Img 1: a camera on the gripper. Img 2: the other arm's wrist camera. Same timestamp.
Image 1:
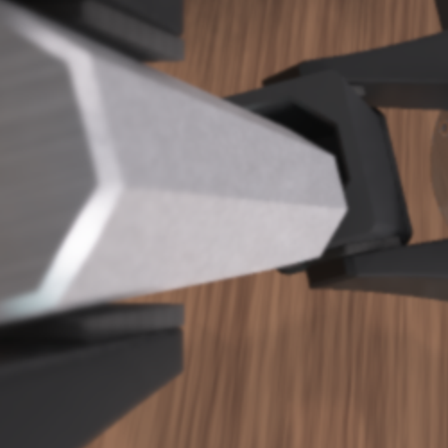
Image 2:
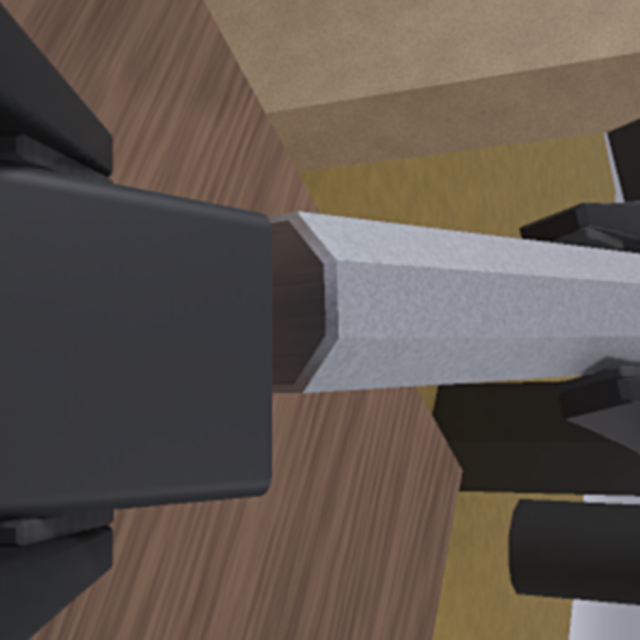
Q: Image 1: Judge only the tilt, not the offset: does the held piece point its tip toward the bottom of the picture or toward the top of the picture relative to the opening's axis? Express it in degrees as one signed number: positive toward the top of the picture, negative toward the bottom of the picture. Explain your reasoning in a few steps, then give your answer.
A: Tip at (278, 199)
50 mm back along its center line: (200, 190)
If it were straight, that would be at (190, 172)
The difference has a component of 18.6 px toward the bottom of the picture
At about 7.22 px/mm, that's 18.6 / 7.22 = 2.6 mm
Its rear end leans asin(2.6 / 50) = 3° that way, so its tip points toward the top of the picture
=> 3

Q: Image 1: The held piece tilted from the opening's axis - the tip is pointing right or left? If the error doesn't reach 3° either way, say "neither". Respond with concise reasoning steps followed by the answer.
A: Tip at (278, 199)
50 mm back along its center line: (200, 190)
If it were straight, that would be at (190, 172)
The difference has a component of 9.9 px right
At about 7.04 px/mm, that's 9.9 / 7.04 = 1.4 mm
Its rear end leans asin(1.4 / 50) = 2° that way, so its tip points left
=> neither

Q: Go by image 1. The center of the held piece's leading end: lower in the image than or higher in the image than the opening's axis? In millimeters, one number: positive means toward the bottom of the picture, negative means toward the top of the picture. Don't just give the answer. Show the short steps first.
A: Tip at (278, 199), opening at (277, 168)
Gap along the axis ≈ 13.3 mm
Pushed straight in, it lands at (294, 204)
Its miss has a component of 36.2 px toward the bottom of the picture
Scale that way ≈ 4.95 px/mm
Offset = 36.2 / 4.95 = 7.3 mm
=> 7.3
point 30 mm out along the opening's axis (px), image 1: (235, 150)
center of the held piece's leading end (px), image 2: (268, 304)
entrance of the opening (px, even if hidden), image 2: (183, 359)
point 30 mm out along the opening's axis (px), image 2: (341, 366)
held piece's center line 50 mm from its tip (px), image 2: (481, 310)
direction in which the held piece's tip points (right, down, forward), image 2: [-0.70, 0.06, -0.72]
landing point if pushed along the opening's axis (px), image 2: (191, 296)

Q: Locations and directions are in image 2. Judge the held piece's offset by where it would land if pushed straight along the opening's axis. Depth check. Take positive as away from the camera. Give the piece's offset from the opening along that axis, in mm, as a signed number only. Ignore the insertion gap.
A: -0.9

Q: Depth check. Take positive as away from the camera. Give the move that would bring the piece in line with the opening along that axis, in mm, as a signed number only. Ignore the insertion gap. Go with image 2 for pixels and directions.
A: +0.9
